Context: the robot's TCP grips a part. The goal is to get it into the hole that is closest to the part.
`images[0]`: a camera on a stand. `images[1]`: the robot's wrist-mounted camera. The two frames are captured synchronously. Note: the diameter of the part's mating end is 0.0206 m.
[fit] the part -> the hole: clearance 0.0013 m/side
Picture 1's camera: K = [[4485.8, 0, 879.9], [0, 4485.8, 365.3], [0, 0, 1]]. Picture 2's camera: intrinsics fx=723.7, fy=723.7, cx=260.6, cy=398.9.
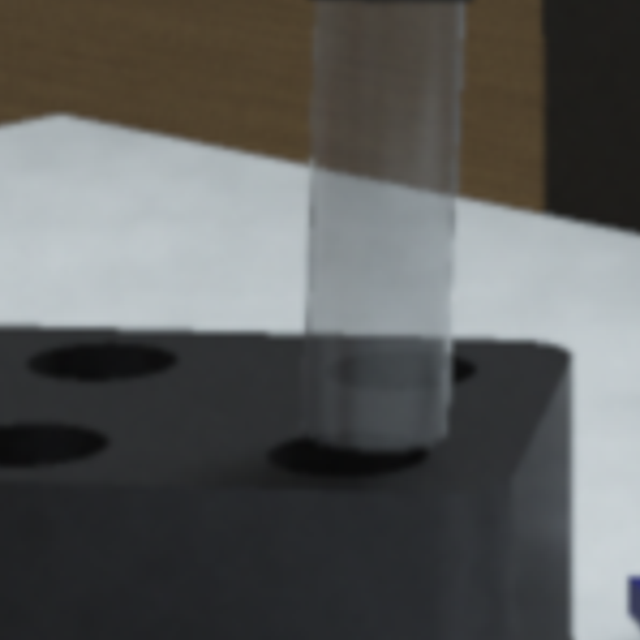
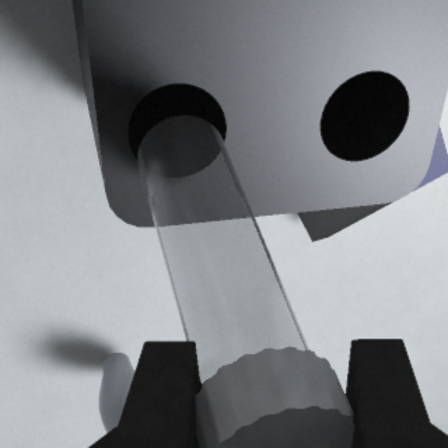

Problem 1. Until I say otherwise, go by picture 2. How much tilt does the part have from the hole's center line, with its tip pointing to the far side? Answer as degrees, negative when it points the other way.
-3
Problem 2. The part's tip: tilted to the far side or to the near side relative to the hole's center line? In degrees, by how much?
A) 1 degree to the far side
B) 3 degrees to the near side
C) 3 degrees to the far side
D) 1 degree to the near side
B
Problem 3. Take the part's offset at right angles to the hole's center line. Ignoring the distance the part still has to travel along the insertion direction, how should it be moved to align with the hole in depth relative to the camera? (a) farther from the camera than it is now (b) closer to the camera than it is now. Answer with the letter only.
b
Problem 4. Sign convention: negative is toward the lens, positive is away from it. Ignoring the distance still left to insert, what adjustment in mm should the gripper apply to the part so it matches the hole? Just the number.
-4
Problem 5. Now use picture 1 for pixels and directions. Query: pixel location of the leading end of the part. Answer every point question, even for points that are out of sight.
(374, 435)
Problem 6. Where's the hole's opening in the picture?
(347, 454)
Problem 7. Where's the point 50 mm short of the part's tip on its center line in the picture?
(386, 91)
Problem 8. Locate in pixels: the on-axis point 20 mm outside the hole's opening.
(344, 319)
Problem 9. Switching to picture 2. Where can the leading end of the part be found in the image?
(181, 154)
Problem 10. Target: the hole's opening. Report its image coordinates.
(178, 132)
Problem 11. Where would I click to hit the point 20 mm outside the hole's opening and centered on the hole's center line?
(194, 178)
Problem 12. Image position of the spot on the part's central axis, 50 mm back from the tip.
(230, 299)
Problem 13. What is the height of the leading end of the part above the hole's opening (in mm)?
3 mm
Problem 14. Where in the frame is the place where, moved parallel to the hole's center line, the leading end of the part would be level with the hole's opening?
(178, 148)
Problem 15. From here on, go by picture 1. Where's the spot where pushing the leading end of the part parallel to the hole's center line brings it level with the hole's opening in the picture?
(374, 455)
